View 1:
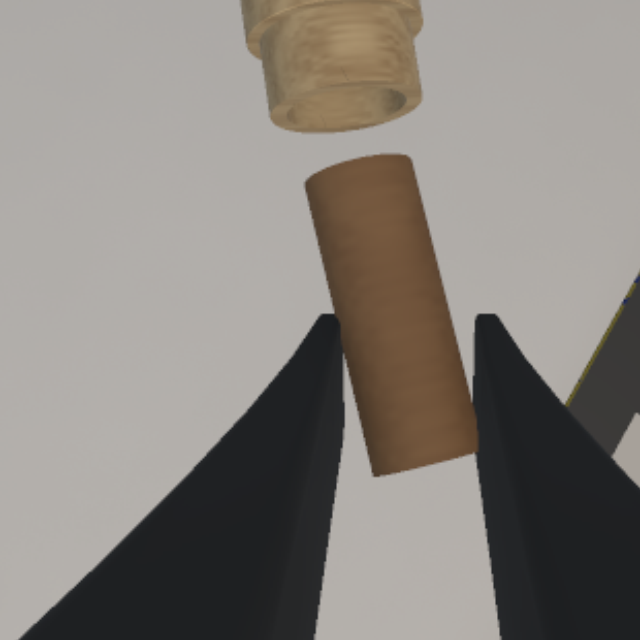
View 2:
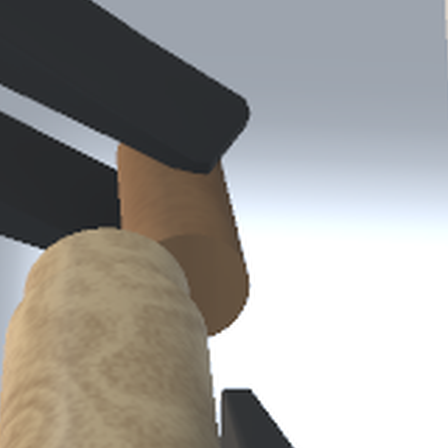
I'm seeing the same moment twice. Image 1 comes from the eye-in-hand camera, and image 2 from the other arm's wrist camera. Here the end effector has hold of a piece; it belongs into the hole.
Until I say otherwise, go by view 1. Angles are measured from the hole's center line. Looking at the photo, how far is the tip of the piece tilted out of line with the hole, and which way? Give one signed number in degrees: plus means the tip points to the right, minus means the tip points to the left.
-5°
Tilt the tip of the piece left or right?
Right
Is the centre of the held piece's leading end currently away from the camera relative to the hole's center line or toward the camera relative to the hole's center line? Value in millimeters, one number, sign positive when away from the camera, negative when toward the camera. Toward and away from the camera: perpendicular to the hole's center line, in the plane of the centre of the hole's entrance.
+9.6
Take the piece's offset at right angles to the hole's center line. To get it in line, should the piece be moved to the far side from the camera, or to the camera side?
To the camera side, 9.6 mm.
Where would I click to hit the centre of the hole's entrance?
[346, 108]
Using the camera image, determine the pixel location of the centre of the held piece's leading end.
[358, 173]
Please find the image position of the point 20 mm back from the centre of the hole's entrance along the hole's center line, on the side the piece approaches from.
[372, 274]
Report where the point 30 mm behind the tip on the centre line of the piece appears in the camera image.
[414, 404]
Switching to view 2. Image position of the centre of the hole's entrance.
[106, 299]
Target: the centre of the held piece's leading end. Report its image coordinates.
[188, 289]
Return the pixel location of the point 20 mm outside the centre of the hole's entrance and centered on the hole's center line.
[105, 207]
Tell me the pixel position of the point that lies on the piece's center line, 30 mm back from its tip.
[171, 179]
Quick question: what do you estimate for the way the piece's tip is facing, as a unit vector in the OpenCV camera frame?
[0.04, 0.54, -0.84]
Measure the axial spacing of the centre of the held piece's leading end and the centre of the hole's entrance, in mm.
5.4 mm
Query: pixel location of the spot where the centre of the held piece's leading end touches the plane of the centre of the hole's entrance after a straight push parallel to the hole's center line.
[191, 316]
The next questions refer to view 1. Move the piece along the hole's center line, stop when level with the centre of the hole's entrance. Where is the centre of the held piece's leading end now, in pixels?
[351, 132]
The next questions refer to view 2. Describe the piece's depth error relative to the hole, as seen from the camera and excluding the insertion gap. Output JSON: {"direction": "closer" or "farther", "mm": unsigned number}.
{"direction": "farther", "mm": 2.8}
